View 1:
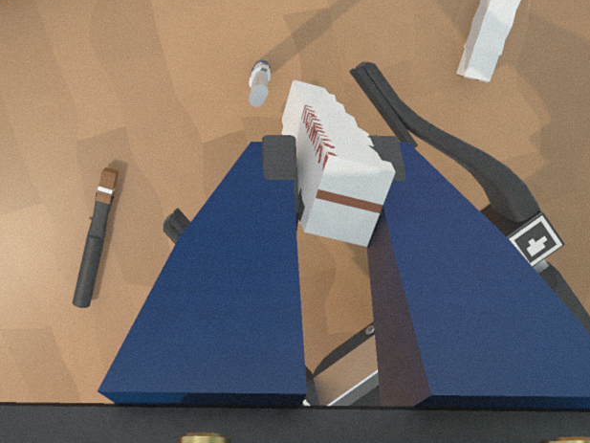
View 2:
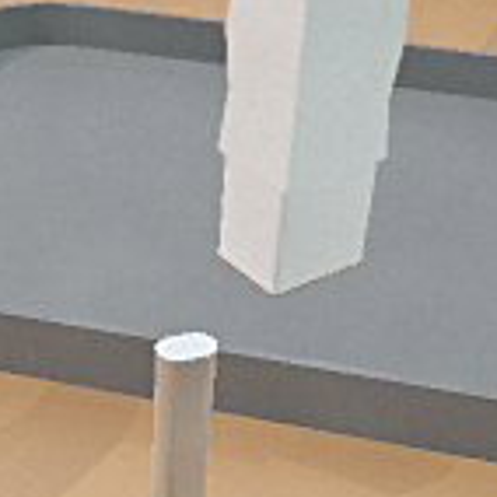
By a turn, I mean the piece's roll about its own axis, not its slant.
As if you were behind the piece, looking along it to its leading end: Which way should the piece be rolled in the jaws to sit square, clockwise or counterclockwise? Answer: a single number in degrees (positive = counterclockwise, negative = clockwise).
14
